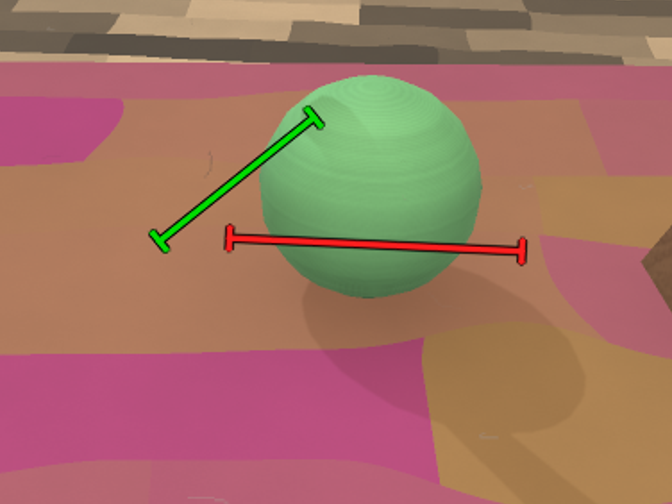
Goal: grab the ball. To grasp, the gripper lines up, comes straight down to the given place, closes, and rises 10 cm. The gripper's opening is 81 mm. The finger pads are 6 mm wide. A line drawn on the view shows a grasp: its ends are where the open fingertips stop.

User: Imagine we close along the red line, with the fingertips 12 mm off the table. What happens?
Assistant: It's held firmly, and lifts cleanly.
